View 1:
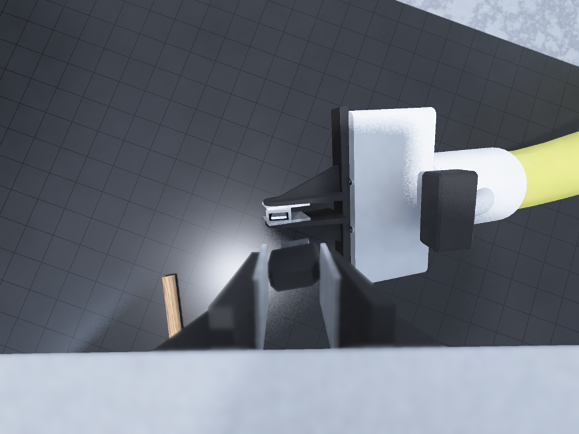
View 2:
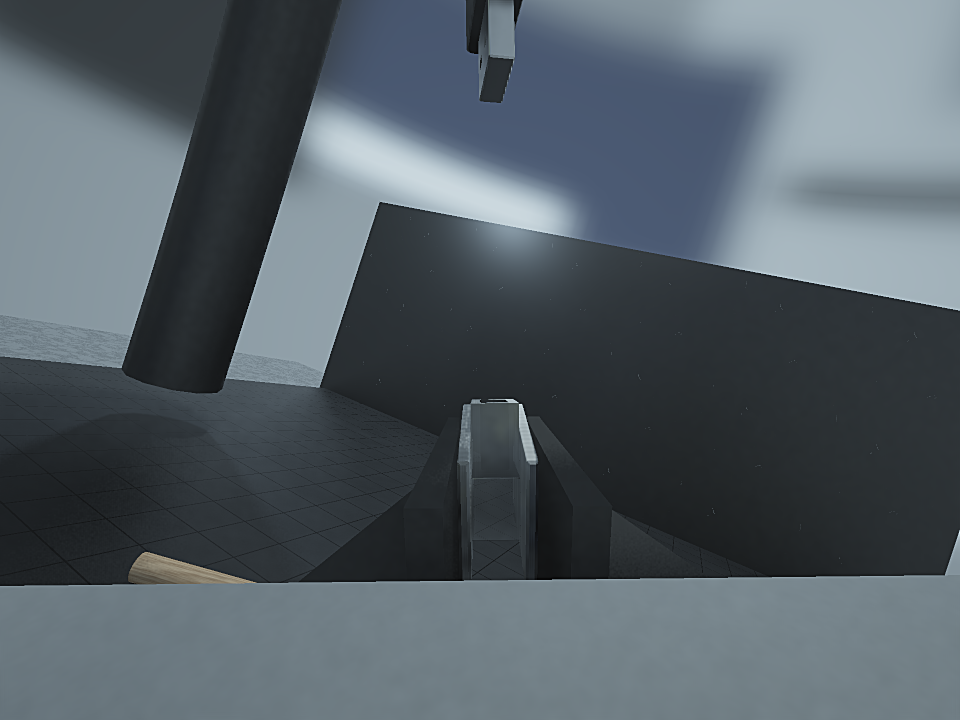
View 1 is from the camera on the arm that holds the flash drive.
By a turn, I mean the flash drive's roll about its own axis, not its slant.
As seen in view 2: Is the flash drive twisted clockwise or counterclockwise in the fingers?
clockwise
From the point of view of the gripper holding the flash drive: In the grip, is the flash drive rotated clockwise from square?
no
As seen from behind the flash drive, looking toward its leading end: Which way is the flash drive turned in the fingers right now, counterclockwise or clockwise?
counterclockwise
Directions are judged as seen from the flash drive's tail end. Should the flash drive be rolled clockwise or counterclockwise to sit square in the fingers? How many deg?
clockwise, 12 degrees
